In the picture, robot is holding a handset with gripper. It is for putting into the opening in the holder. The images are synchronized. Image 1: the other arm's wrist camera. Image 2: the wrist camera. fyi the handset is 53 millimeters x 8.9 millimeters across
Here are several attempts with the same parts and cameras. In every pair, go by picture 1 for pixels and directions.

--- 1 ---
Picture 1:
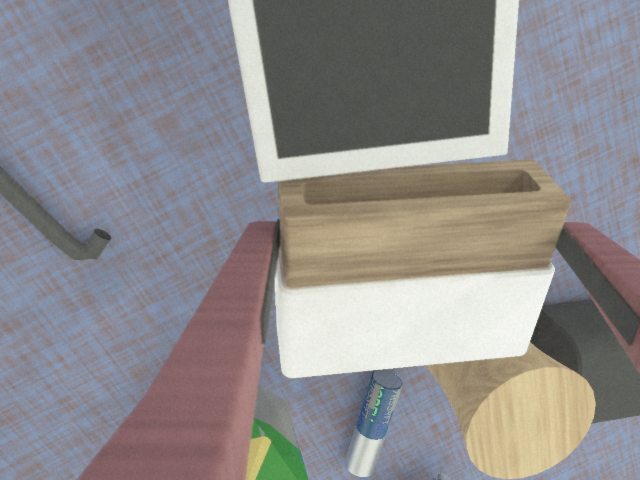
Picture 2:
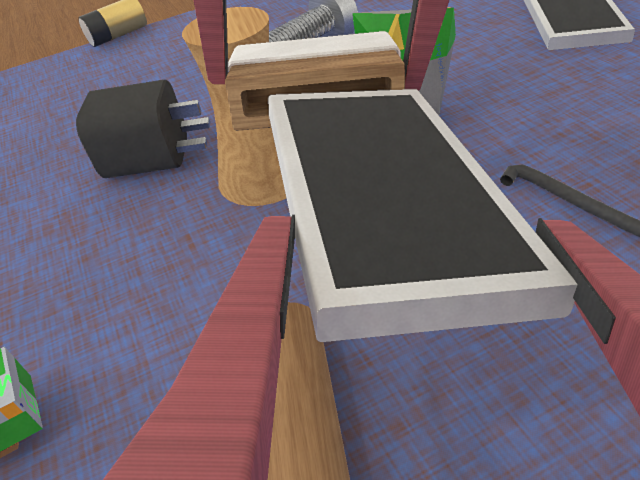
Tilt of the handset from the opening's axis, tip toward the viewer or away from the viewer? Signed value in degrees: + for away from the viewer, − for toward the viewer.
-3
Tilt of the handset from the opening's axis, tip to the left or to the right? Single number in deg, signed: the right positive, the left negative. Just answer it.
8
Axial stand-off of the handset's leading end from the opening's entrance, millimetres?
6.3 mm

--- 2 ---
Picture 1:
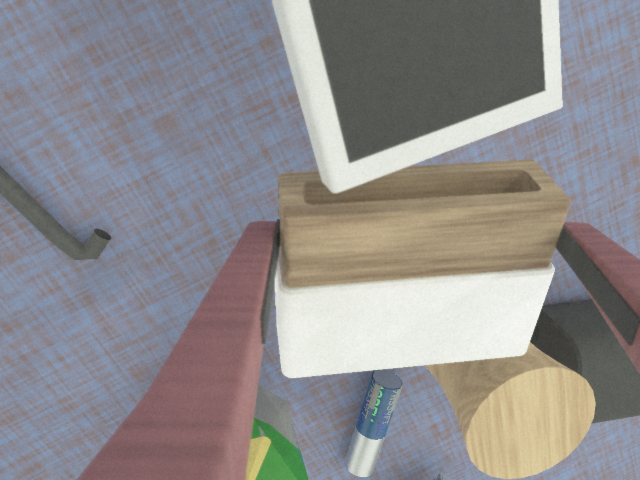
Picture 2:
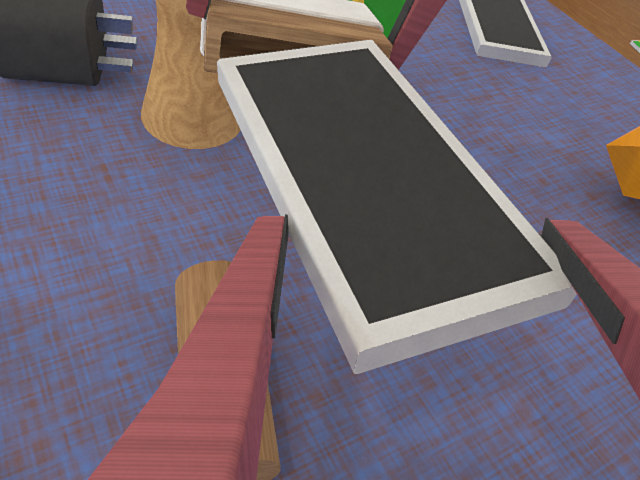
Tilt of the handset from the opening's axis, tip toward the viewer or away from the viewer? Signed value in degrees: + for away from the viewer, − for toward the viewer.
-3
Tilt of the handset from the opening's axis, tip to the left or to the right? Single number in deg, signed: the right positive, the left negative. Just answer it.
17
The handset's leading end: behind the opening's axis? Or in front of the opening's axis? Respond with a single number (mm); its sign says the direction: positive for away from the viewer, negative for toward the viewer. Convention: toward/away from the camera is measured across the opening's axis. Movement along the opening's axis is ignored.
-1.4
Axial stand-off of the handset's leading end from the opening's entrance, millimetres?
11.8 mm

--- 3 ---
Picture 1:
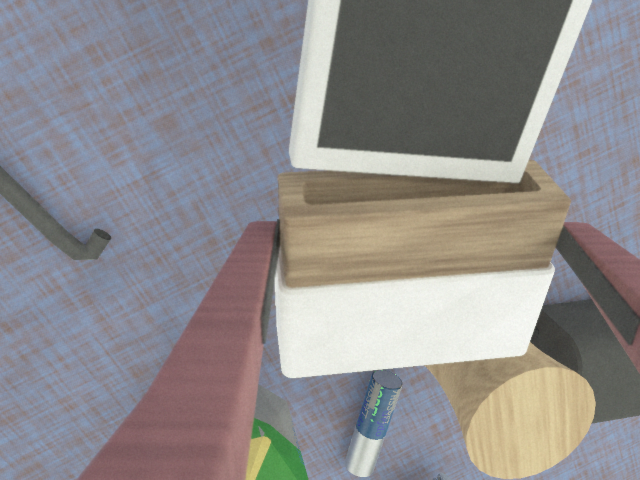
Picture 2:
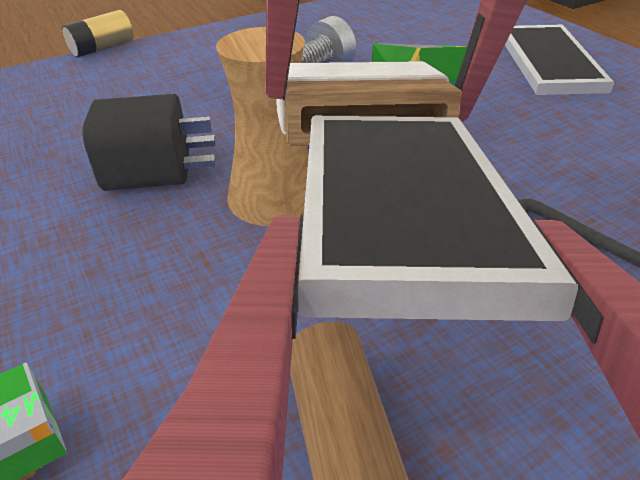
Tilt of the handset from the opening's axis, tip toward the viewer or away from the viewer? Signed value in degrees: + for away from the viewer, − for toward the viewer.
-4
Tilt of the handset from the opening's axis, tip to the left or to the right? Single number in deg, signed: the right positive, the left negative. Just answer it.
-7
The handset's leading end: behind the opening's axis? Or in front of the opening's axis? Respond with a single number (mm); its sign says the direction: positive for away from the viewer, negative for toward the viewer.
1.7
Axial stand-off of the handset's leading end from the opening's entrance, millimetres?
3.7 mm

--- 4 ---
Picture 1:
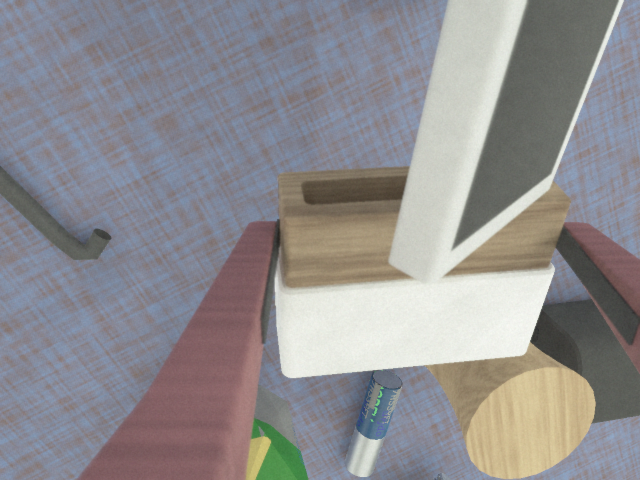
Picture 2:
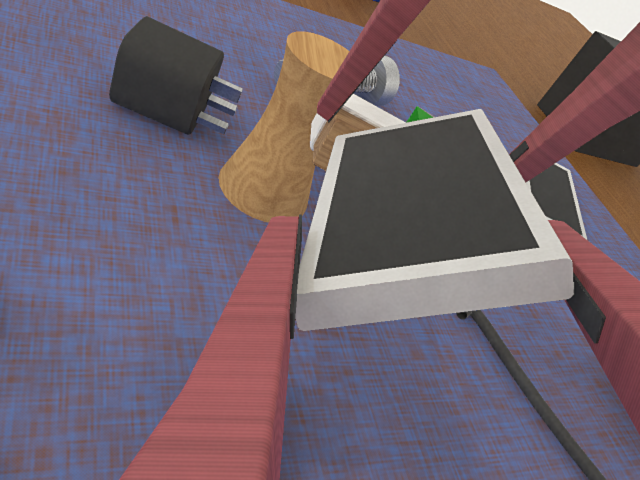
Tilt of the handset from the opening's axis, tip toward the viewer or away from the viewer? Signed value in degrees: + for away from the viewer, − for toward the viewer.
-4
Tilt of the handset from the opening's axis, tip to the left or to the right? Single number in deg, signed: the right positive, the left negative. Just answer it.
-5
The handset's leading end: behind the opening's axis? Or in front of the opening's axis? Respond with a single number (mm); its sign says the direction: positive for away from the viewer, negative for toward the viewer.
-13.8
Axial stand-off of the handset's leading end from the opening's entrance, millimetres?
2.7 mm

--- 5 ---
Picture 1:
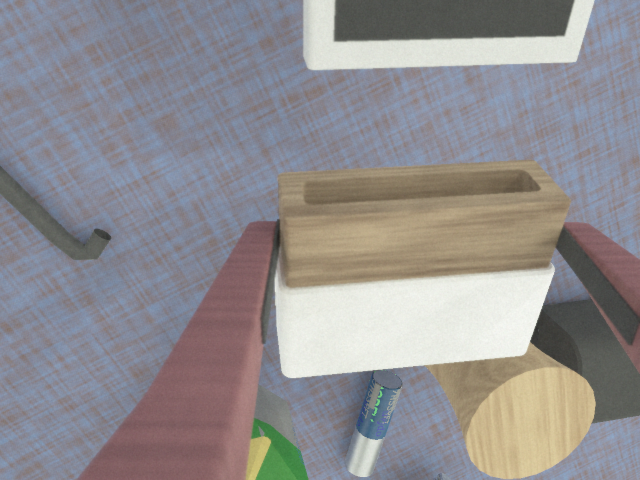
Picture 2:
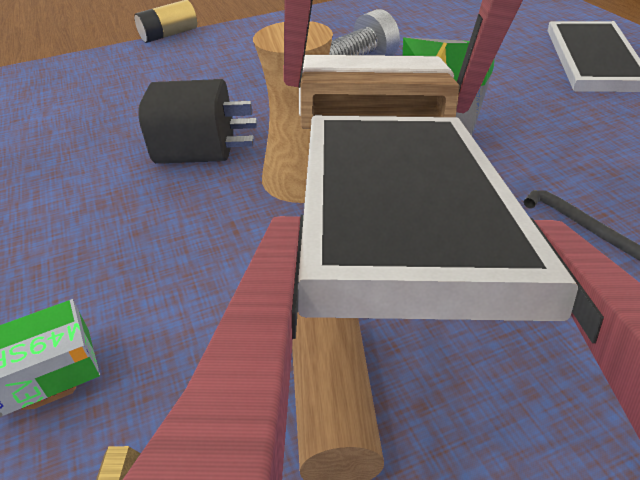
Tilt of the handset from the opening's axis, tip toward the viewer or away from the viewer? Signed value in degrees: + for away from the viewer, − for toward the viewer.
0
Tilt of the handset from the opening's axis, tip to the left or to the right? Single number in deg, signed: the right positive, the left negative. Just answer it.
0
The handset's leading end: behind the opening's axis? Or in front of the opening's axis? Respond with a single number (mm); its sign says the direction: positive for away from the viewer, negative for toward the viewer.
0.0
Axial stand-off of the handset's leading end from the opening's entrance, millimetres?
29.1 mm

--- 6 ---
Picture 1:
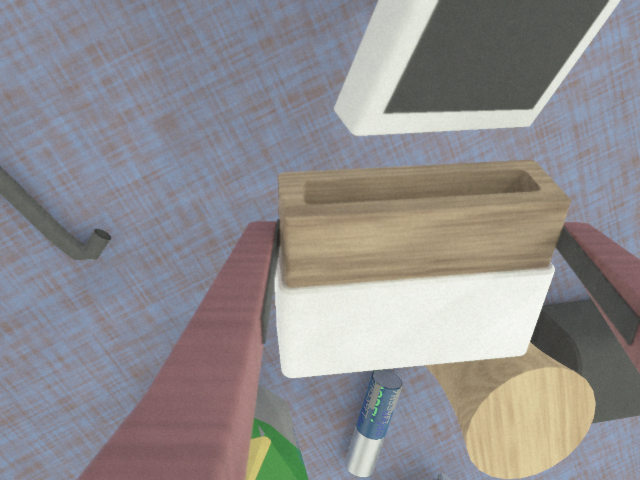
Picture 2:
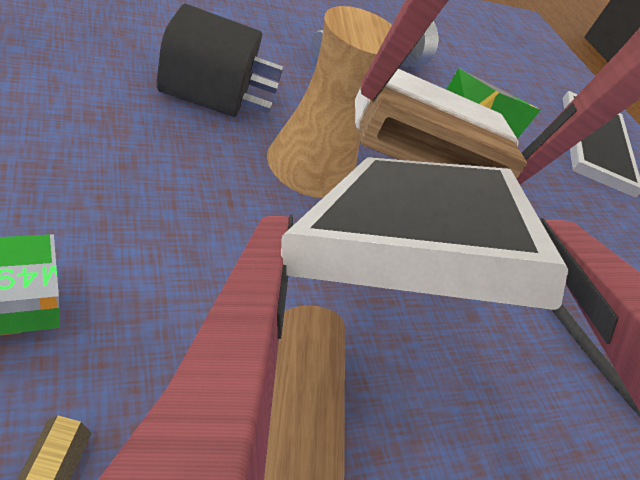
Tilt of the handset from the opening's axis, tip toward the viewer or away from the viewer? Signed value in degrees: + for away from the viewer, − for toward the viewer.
5
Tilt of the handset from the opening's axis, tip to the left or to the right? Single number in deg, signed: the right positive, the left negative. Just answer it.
-19
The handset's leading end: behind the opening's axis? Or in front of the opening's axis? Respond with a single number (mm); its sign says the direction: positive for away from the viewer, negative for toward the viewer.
4.9
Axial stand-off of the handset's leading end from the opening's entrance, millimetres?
14.7 mm
